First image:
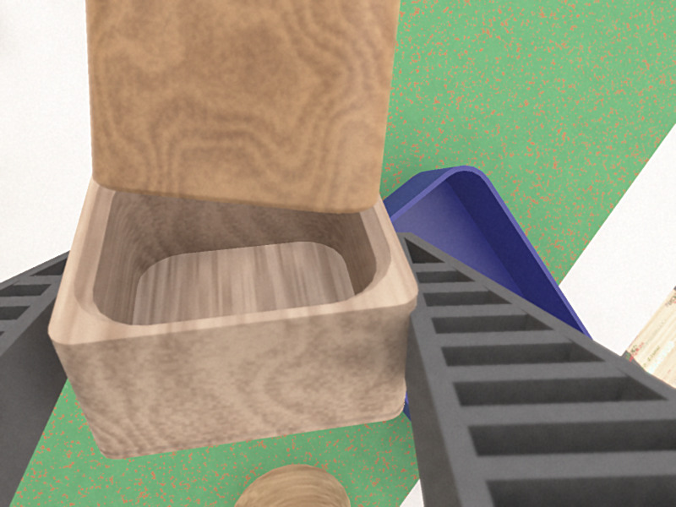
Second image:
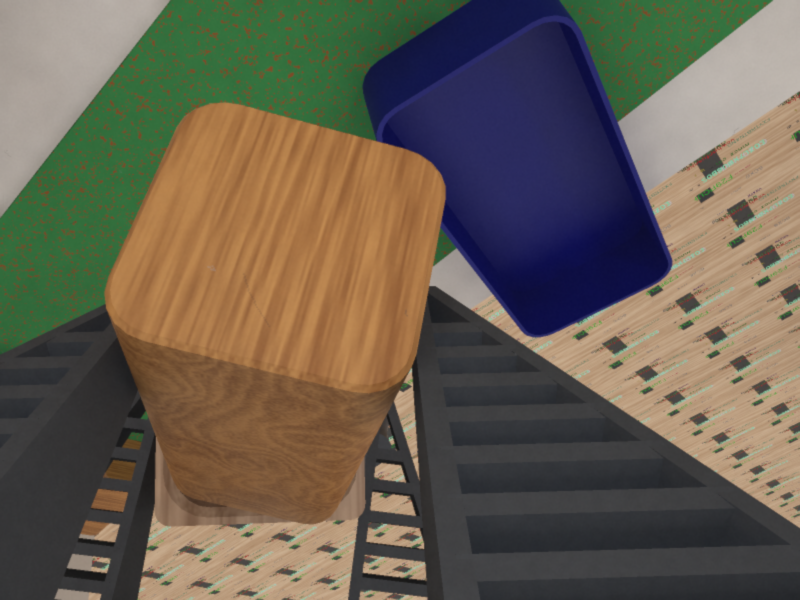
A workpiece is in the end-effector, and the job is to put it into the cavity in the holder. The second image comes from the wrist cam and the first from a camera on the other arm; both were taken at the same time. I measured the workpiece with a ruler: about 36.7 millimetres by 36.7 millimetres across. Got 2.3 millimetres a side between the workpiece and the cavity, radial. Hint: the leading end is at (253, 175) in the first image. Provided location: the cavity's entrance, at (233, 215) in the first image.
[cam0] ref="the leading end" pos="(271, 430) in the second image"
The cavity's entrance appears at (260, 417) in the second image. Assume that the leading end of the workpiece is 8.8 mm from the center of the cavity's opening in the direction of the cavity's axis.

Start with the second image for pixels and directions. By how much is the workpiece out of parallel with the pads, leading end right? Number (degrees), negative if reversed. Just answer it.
-10
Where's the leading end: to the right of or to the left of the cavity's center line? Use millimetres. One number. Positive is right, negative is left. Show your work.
Leading end at (271, 430), cavity at (260, 417)
Gap along the axis ≈ 8.8 mm
Pushed straight in, it lands at (276, 428)
Its miss has a component of 16.2 px right
Scale that way ≈ 4.25 px/mm
Offset = 16.2 / 4.25 = 3.8 mm
Answer: 3.8
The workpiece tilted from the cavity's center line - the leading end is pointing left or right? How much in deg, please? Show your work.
Leading end at (271, 430)
50 mm back along its center line: (280, 337)
If it were straight, that would be at (231, 444)
The difference has a component of 42.8 px right
At about 6.35 px/mm, that's 42.8 / 6.35 = 6.7 mm
Its tail end leans asin(6.7 / 50) = 8° that way, so its leading end points left
Answer: 8° left
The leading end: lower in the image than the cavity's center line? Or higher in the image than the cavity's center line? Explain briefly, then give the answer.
Leading end at (271, 430), cavity at (260, 417)
Gap along the axis ≈ 8.8 mm
Pushed straight in, it lands at (276, 428)
Its miss has a component of 11.7 px toward the bottom of the picture
Scale that way ≈ 4.28 px/mm
Offset = 11.7 / 4.28 = 2.7 mm
Answer: lower
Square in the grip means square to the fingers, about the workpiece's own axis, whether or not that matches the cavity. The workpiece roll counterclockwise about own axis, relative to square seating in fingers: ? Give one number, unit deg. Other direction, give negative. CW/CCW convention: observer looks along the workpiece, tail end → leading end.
-12
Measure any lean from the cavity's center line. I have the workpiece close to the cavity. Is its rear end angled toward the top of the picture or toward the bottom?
Top
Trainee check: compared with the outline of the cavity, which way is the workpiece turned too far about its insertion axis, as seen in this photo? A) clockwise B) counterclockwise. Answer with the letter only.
A
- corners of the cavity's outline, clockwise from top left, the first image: (115, 162), (338, 143), (390, 286), (79, 322)
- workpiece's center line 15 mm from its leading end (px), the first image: (258, 69)
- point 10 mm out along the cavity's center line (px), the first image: (226, 161)
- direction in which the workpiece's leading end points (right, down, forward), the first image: [-0.08, 0.95, 0.31]
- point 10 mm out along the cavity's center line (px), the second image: (254, 418)
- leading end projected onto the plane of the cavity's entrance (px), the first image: (258, 223)
